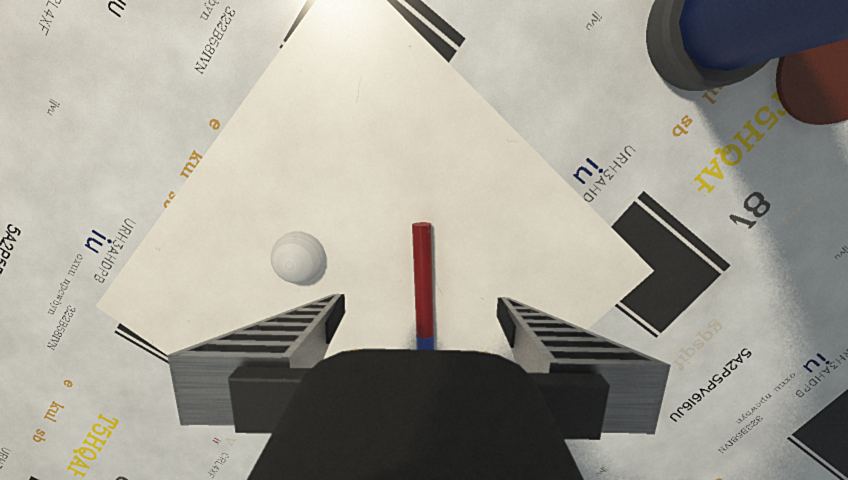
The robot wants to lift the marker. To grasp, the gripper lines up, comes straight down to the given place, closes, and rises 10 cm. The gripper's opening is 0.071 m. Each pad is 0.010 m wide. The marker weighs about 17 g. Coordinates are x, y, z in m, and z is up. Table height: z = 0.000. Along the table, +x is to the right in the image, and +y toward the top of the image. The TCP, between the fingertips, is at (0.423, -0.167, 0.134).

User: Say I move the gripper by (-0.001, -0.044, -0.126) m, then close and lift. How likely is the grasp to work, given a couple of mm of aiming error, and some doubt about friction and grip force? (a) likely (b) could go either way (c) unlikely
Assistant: b
